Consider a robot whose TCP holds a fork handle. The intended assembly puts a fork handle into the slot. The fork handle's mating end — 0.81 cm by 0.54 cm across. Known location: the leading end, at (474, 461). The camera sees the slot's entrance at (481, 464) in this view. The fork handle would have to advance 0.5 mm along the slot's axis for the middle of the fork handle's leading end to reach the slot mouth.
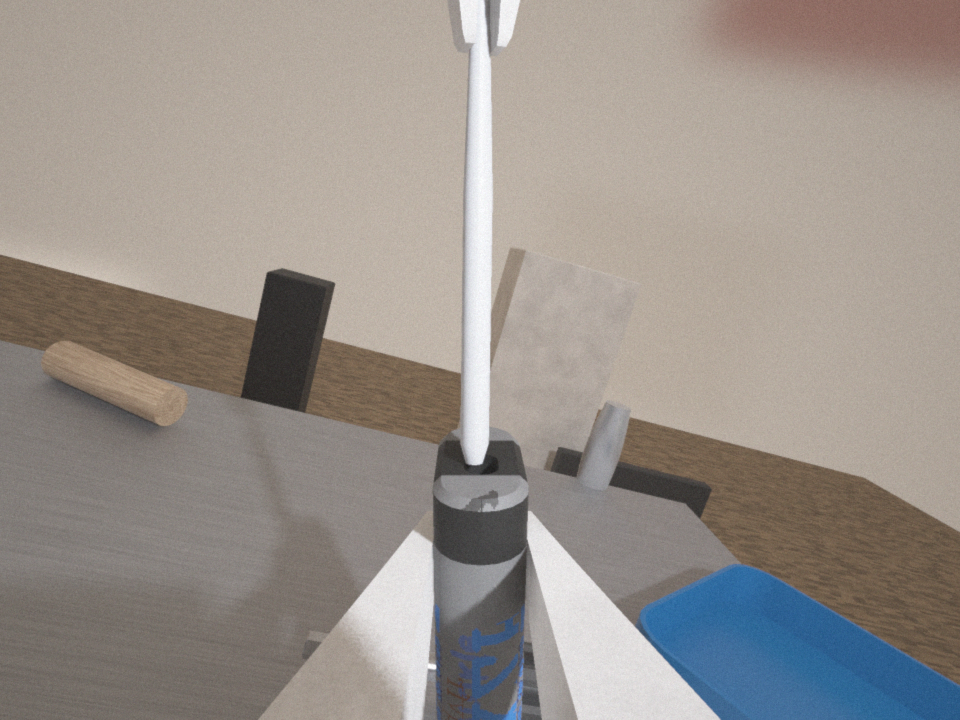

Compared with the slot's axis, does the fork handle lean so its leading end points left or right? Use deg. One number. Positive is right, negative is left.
0
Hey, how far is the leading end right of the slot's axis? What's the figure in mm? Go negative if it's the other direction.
-1.4
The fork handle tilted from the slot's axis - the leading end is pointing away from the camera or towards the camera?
Towards
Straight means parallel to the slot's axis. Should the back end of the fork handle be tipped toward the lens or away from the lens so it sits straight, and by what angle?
Toward the lens, 9°
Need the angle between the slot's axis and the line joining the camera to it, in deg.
65 degrees
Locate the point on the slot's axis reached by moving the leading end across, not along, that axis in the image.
(481, 461)
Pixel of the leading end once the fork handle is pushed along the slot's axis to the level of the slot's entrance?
(474, 464)
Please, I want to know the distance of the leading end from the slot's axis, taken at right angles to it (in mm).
1.4 mm
